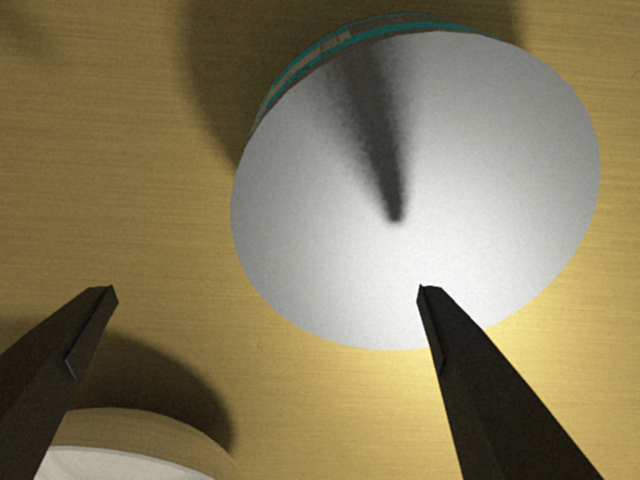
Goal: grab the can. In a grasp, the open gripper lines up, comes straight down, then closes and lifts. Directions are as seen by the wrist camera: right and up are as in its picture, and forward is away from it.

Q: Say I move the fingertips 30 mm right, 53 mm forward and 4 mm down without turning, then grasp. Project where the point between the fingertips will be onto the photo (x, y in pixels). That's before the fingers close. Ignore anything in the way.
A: (371, 286)

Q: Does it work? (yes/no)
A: no

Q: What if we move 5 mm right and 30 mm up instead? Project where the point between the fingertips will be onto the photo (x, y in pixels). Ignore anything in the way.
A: (290, 154)
